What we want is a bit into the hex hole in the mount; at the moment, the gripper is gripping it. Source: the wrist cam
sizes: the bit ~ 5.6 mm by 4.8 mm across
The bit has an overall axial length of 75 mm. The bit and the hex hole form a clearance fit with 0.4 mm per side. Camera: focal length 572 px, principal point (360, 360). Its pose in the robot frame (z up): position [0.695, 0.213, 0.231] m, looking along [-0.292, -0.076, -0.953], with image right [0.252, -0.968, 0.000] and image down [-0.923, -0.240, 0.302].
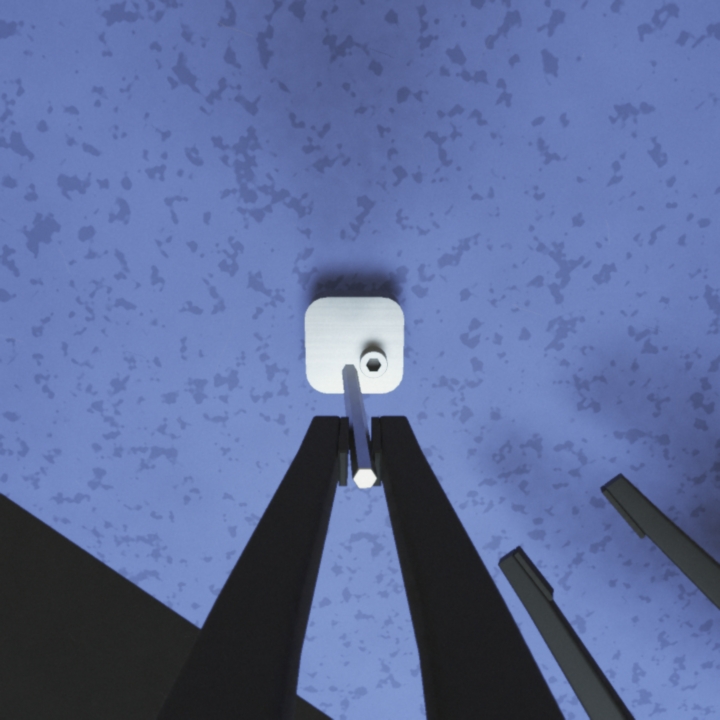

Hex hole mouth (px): (373, 365)
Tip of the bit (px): (349, 370)
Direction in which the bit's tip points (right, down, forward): [-0.06, -0.30, 0.95]
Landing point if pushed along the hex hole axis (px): (350, 350)

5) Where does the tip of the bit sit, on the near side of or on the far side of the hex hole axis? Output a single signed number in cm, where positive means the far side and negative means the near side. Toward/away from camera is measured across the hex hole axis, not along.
-0.59

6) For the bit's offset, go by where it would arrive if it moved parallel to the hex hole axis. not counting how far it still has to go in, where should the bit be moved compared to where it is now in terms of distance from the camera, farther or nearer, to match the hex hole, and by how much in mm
farther, 5.9 mm

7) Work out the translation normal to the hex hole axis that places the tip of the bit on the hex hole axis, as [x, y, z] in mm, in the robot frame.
[-3.4, -10.0, 0.0]

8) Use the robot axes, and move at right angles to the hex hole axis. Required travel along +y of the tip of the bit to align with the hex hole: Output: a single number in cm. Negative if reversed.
-1.00

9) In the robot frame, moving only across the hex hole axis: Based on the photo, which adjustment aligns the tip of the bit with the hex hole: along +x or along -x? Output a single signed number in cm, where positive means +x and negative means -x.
-0.34

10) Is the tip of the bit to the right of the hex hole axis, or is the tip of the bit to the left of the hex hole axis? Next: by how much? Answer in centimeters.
Left, 0.88 cm

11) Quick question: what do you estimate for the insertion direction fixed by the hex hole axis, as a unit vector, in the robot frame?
[0.00, 0.00, -1.00]

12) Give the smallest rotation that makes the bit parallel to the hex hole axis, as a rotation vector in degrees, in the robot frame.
[-3, -1, 0]
